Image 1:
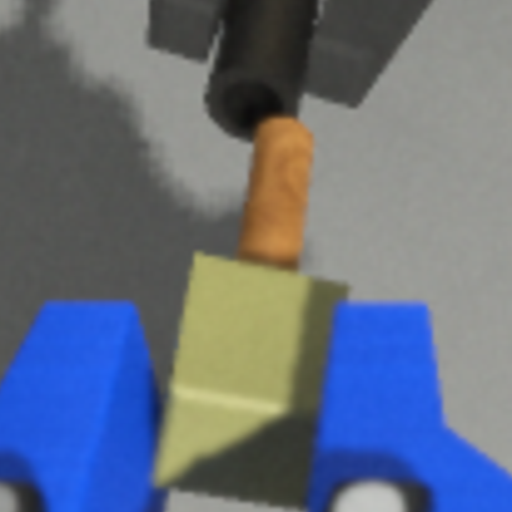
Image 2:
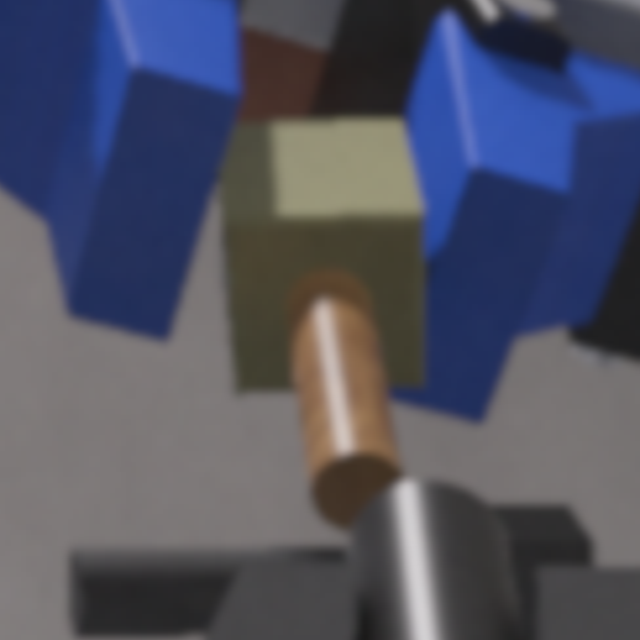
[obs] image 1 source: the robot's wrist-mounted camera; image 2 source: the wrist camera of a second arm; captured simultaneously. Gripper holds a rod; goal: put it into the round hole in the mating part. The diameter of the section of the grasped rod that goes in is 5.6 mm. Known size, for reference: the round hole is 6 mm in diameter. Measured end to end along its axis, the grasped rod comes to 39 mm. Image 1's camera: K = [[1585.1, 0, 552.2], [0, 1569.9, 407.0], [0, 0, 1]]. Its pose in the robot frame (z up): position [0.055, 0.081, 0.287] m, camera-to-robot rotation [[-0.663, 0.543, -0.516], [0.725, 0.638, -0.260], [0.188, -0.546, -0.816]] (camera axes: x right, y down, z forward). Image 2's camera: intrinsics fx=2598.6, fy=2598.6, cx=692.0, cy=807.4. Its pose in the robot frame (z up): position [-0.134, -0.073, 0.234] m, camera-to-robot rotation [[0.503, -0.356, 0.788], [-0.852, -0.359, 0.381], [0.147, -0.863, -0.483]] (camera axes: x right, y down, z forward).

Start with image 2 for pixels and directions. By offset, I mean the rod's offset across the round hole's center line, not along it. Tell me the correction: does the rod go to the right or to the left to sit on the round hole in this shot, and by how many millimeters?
To the right, 4 millimeters
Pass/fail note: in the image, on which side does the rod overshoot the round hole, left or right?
Left
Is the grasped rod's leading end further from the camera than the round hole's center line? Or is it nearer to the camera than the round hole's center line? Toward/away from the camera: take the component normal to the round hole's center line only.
Nearer
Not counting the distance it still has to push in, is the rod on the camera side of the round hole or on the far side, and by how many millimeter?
On the camera side, 1 mm.
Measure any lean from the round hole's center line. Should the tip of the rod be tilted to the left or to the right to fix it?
The tip should be tilted to the left.
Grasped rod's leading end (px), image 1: [284, 140]
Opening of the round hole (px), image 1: [252, 105]
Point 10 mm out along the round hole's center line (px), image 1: [237, 171]
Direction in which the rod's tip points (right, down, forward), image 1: [-0.02, -0.76, 0.65]
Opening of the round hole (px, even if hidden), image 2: [427, 548]
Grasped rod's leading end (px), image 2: [358, 492]
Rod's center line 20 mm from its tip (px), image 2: [332, 331]
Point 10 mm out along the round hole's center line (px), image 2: [415, 456]
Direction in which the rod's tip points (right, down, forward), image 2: [0.18, 0.61, -0.77]
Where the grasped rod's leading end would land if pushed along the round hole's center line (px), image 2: [362, 538]
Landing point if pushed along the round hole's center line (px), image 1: [291, 108]
